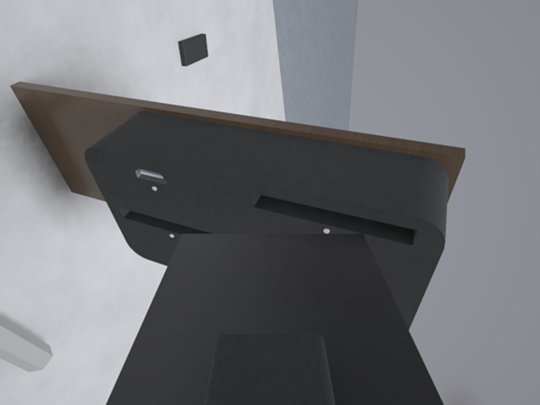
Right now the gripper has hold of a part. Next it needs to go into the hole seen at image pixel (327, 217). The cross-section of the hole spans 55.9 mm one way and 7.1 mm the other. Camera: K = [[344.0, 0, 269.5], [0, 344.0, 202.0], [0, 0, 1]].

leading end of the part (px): (272, 242)
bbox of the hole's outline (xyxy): [251, 192, 417, 245]
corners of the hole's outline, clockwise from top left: (251, 192), (417, 230), (412, 245), (253, 207)
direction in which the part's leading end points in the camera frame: [0.00, -0.43, 0.90]
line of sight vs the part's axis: 32 degrees
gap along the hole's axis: 18.7 mm
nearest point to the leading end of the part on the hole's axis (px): (311, 258)
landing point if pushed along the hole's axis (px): (292, 203)
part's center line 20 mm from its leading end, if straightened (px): (244, 295)

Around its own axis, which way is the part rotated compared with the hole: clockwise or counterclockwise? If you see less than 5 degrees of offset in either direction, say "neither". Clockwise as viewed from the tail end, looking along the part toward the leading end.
neither

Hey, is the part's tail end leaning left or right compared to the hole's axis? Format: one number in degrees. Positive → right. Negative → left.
16

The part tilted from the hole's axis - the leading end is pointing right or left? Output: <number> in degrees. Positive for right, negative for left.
-16

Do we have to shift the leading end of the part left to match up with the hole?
no

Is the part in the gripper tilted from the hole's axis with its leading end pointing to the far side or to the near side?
far side

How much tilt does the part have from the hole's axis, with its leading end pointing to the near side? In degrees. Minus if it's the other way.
-23
